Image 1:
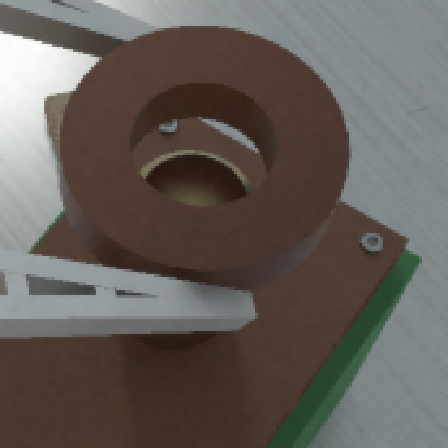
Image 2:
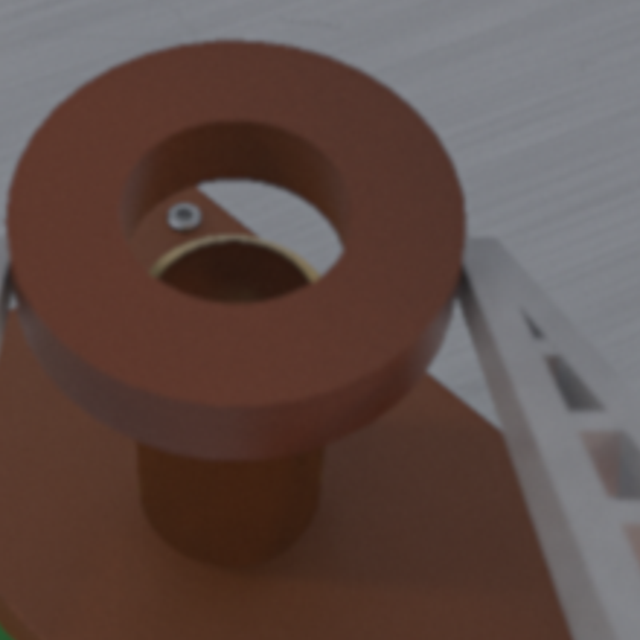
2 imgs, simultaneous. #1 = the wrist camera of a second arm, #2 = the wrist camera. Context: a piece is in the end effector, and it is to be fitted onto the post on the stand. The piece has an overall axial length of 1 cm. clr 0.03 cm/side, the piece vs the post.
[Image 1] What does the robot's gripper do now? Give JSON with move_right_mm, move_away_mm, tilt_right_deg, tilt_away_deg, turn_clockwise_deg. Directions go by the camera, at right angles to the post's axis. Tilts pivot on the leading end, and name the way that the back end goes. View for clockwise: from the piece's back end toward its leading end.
{"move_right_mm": 0.2, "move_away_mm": 0.1, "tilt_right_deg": 0, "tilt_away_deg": 0, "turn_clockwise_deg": 0}
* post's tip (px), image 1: [193, 199]
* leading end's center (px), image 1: [196, 176]
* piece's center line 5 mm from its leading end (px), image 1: [200, 160]
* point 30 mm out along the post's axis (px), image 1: [215, 93]
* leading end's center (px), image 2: [234, 268]
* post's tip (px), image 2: [233, 307]
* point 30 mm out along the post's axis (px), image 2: [237, 119]
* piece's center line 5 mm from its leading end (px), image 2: [235, 238]
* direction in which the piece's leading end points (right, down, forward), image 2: [0.00, 0.63, 0.78]
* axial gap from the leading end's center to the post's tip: 7.2 mm
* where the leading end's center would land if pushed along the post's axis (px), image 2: [233, 309]
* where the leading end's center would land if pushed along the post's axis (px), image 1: [191, 199]
